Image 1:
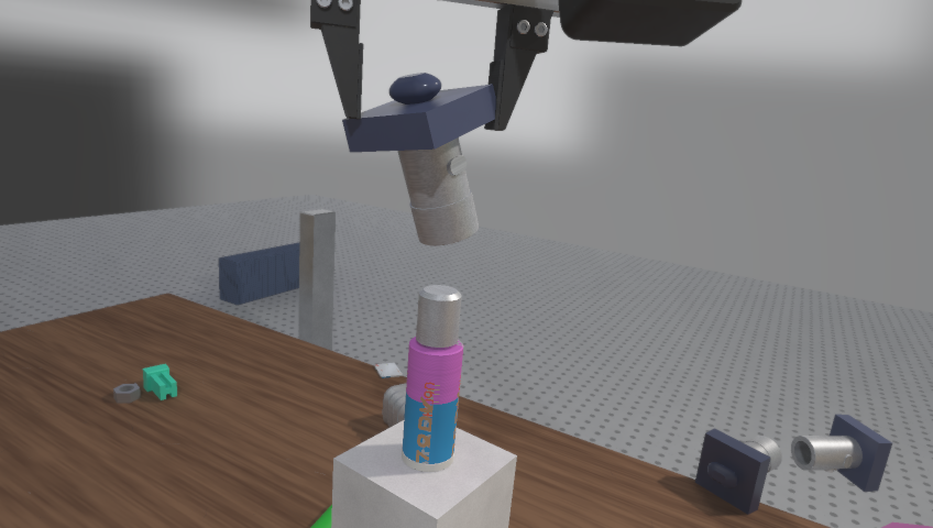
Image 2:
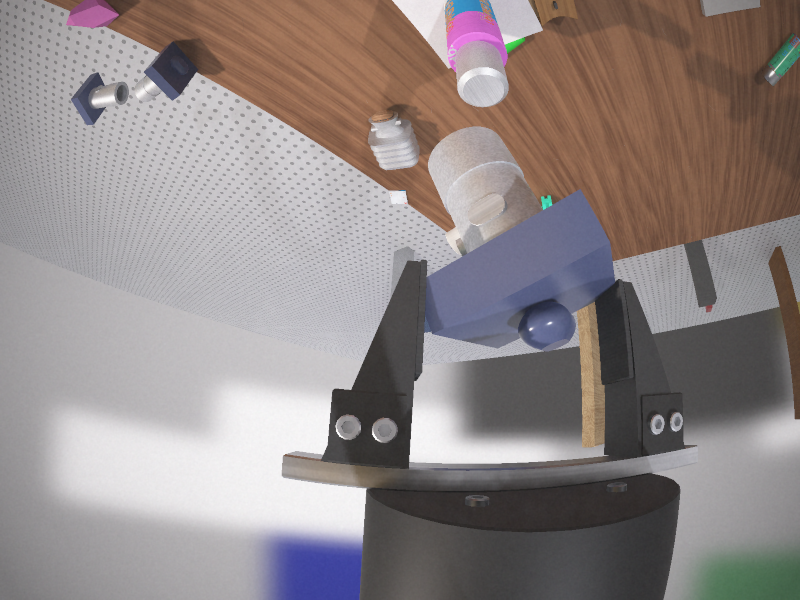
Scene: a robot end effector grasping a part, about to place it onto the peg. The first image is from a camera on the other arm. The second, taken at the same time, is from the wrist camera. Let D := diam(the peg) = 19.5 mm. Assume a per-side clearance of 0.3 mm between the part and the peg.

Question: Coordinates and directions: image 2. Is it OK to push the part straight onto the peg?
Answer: No. Tilt the part's rear end 19° left, pivoting on its leading end. Shift the part 9 mm right and 12 mm towards the camera. Then push it straight on.
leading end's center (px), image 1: [448, 233]
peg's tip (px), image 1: [440, 290]
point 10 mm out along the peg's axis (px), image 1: [442, 268]
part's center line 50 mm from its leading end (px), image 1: [424, 127]
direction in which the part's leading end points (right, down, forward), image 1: [0.20, 0.89, 0.41]
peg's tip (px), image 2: [483, 90]
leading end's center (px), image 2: [465, 157]
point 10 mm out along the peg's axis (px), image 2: [486, 106]
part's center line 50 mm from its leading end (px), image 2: [525, 275]
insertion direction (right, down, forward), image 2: [0.06, -0.94, 0.35]
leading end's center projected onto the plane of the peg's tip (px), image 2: [463, 116]
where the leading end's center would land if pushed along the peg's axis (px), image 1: [445, 281]
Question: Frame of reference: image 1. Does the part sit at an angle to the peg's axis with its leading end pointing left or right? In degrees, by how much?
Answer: right, 17°
